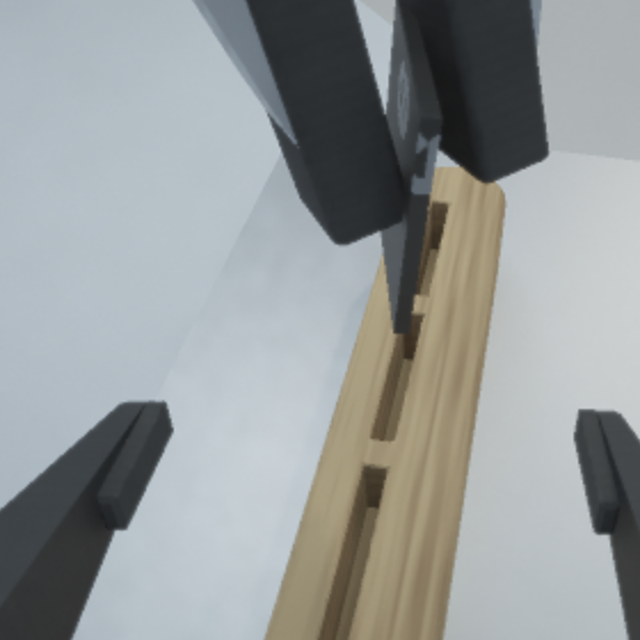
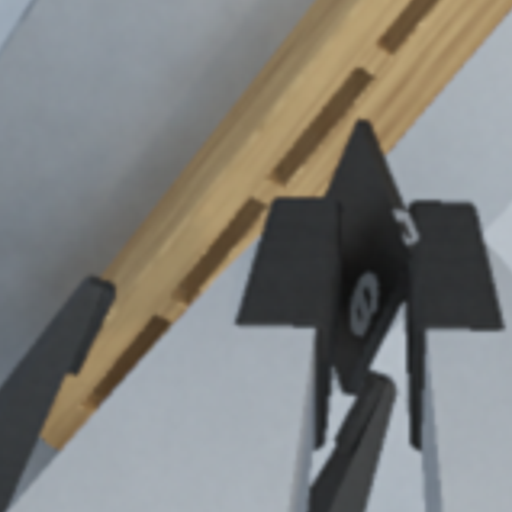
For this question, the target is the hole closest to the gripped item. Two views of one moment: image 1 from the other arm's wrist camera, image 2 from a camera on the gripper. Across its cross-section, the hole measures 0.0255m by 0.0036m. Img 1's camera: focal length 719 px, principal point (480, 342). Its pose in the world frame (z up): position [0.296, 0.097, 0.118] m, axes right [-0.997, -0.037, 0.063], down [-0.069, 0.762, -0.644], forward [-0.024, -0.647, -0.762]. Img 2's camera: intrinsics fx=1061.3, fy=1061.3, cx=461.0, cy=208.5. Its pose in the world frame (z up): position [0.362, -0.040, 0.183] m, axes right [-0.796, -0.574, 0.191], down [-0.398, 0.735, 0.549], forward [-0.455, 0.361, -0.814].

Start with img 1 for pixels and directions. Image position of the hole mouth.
(398, 371)
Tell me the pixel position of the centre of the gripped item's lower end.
(392, 268)
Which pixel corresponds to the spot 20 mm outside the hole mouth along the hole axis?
(395, 282)
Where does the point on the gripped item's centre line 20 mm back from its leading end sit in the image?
(406, 146)
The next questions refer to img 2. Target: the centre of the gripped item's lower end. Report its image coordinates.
(334, 185)
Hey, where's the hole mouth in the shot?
(320, 129)
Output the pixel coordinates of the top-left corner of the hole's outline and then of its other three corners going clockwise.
(357, 66), (375, 78), (284, 188), (266, 178)
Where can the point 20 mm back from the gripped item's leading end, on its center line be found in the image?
(362, 269)
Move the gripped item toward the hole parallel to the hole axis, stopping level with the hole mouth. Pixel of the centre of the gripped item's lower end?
(323, 118)
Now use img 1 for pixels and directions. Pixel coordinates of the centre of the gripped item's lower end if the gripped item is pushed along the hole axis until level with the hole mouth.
(396, 362)
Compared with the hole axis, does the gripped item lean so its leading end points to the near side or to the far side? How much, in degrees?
1 degree to the far side
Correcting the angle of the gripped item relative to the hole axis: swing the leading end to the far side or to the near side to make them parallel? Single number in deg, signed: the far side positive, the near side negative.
-1
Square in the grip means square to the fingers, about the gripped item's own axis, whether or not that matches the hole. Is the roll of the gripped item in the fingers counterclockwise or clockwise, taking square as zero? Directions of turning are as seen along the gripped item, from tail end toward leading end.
clockwise
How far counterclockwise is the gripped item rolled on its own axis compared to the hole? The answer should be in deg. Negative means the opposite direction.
17
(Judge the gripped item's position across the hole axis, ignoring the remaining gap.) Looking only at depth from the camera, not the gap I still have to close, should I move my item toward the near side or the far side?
Toward the near side.
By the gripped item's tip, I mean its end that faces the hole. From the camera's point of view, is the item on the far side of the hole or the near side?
The far side
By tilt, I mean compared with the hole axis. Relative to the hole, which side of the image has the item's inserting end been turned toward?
Left
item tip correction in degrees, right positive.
6
